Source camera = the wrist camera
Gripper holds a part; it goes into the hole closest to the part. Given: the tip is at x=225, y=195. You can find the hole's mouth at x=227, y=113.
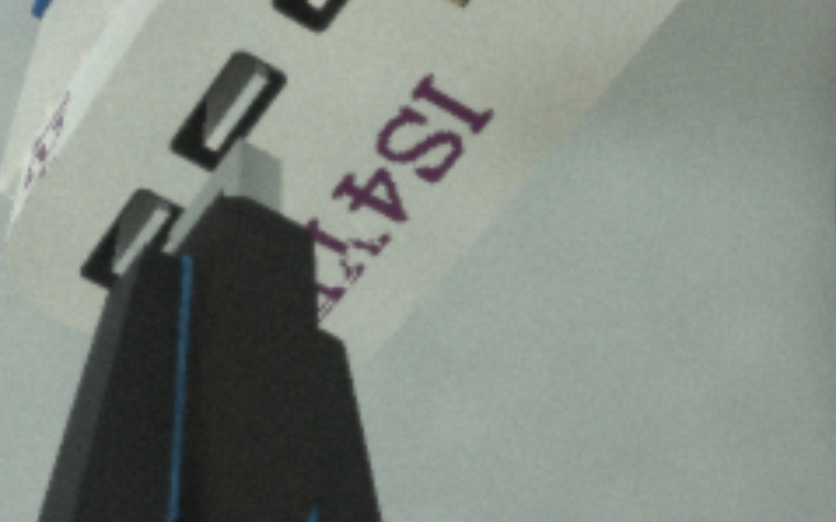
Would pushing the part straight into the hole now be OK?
Yes. It's lined up and straight, so push it straight in.
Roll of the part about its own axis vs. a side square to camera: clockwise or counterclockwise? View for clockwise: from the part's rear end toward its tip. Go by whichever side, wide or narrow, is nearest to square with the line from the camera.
clockwise
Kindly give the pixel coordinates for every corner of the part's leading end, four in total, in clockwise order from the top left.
x=239, y=135, x=282, y=159, x=211, y=251, x=169, y=230
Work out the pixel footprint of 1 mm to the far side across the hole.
8.8
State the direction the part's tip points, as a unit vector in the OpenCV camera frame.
[0.00, -0.51, 0.86]
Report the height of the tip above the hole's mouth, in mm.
14 mm
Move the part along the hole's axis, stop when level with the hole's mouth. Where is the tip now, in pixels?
x=228, y=113
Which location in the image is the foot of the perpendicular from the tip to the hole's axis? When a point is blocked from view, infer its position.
x=224, y=195
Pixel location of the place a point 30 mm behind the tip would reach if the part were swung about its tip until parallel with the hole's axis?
x=216, y=429
